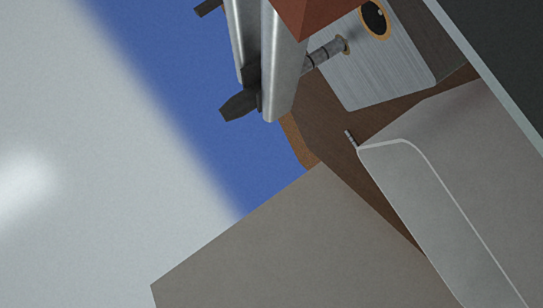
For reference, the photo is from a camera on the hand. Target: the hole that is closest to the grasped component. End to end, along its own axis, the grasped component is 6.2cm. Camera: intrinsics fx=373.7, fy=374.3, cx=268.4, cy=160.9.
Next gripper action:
Tilt the grasped component's rear end 2.8 degrees down in the image, pivoting on its tip. Shift the grasped component 1 mm down in the image and 6 mm away from the camera. Then guide it straight in.
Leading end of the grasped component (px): (342, 42)
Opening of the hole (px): (342, 44)
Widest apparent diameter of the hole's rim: 15 px
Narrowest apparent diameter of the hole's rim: 6 px
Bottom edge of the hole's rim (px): (346, 51)
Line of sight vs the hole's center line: 65.9 degrees
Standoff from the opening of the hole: 2 mm
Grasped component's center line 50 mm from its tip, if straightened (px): (248, 106)
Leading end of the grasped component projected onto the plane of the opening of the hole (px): (345, 39)
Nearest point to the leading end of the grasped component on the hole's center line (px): (338, 47)
